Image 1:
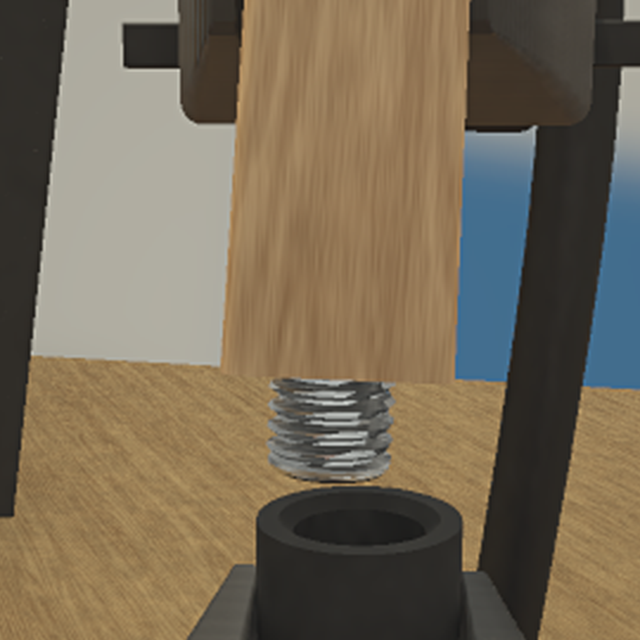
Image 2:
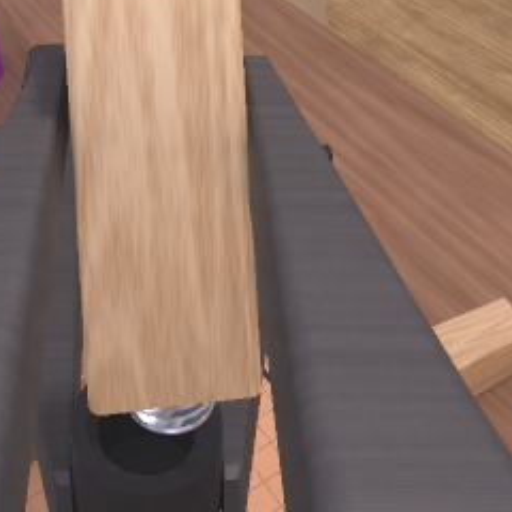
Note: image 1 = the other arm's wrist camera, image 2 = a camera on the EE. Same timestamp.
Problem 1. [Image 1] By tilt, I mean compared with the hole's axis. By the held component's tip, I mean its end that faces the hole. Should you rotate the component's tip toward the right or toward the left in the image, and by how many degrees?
Toward the right, 2.8°
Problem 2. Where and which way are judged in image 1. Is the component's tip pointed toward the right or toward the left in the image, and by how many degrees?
Toward the left, 2.8°
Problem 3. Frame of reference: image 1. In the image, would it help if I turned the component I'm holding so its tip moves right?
Yes
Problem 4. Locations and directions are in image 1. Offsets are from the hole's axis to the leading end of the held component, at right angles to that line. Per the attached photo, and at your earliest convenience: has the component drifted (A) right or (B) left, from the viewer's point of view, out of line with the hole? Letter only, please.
B
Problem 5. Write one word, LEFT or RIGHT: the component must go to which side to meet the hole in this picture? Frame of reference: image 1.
RIGHT
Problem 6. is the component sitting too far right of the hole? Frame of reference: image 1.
no
